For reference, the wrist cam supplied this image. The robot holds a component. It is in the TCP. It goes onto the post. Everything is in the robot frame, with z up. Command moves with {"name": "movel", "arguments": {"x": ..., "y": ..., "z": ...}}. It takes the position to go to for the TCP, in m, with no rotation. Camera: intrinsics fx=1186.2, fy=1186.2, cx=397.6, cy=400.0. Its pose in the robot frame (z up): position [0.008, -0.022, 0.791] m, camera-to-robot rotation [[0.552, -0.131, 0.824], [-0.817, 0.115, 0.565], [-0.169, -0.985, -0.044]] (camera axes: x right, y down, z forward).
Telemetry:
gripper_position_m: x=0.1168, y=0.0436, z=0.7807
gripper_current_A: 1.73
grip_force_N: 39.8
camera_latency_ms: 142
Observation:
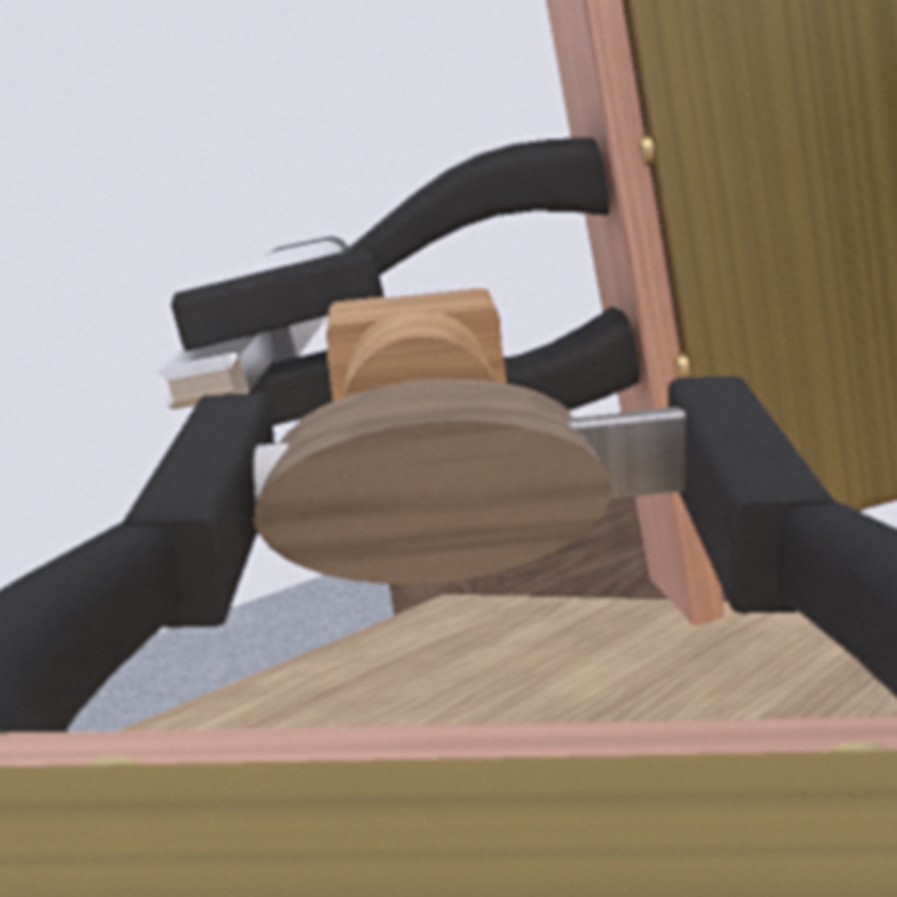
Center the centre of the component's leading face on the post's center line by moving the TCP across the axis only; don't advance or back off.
{"name": "movel", "arguments": {"x": 0.1032, "y": 0.0723, "z": 0.7807}}

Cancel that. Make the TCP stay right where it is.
{"name": "movel", "arguments": {"x": 0.1168, "y": 0.0436, "z": 0.7807}}
